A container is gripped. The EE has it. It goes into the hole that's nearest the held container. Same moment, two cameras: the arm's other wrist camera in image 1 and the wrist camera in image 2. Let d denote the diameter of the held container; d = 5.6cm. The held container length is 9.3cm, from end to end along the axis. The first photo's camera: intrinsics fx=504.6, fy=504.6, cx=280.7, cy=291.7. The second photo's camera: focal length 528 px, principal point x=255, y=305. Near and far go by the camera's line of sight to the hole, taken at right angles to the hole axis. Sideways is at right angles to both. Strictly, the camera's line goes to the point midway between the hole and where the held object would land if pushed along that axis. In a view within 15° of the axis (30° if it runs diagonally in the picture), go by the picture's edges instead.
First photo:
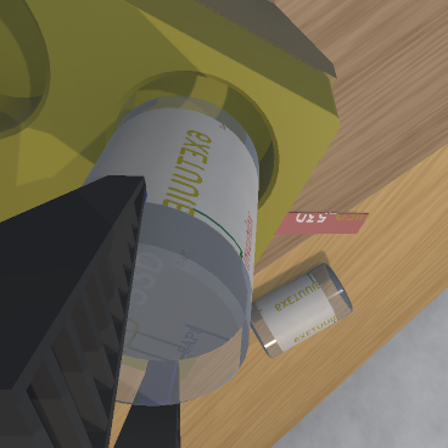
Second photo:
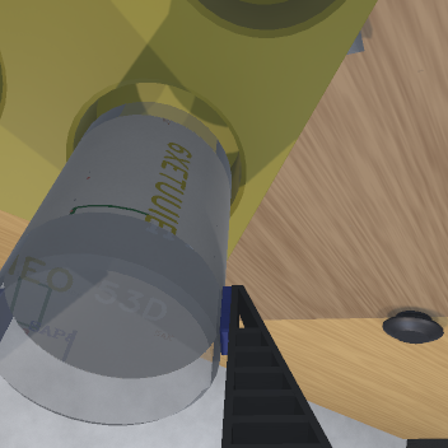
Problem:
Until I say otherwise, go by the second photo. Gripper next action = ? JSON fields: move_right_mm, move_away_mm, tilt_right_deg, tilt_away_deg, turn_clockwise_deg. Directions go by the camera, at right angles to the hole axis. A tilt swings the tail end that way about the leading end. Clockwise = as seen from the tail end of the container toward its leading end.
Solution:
{"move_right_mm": 0.0, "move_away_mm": 1.8, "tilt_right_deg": 0, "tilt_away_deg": 0, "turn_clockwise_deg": 0}
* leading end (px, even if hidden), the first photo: x=186, y=167
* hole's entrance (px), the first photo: x=193, y=160
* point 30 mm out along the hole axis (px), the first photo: x=182, y=197
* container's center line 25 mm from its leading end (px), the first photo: x=176, y=200
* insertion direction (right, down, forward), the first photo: [-0.01, -0.64, 0.76]
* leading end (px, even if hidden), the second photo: x=155, y=176
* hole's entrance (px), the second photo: x=157, y=171
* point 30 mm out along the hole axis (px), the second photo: x=145, y=211
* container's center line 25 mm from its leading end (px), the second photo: x=145, y=210
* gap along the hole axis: 8 mm
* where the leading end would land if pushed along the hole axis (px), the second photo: x=158, y=167
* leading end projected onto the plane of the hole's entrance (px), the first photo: x=189, y=158

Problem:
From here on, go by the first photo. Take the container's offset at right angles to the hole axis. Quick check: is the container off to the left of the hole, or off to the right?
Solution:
It's off to the left.
